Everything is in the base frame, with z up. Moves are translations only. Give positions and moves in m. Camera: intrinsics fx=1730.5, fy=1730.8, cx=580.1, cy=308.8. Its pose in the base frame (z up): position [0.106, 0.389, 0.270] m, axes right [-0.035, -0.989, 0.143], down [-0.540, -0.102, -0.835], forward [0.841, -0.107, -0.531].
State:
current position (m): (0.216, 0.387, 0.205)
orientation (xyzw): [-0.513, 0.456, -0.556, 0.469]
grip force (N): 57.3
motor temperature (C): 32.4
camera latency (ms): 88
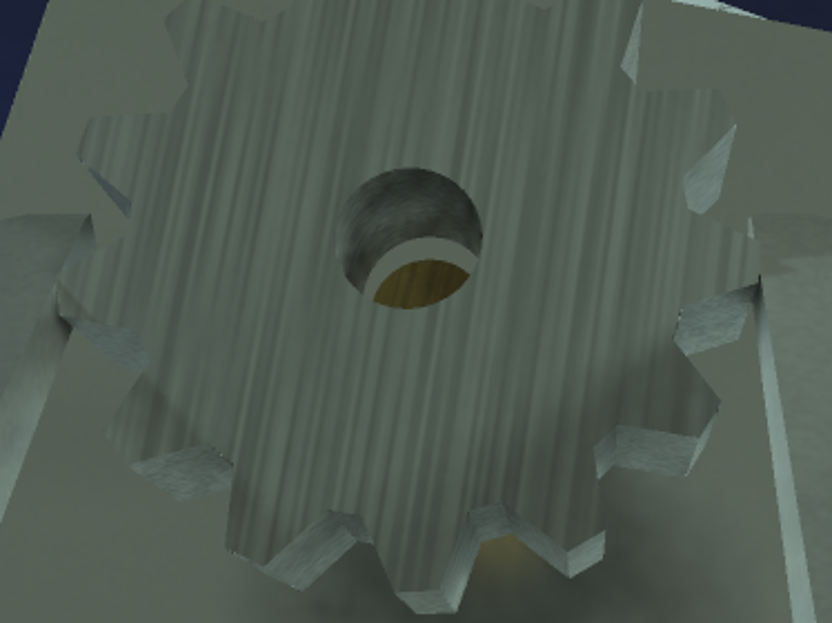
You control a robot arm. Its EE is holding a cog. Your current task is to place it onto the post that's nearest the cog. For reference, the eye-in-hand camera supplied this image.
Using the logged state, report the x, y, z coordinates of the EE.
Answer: (0.216, 0.387, 0.205)
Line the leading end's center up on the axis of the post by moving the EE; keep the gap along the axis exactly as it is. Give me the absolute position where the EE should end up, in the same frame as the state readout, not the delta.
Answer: (0.216, 0.387, 0.205)
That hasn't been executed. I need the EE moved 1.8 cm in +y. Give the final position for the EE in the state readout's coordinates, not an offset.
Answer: (0.216, 0.405, 0.205)
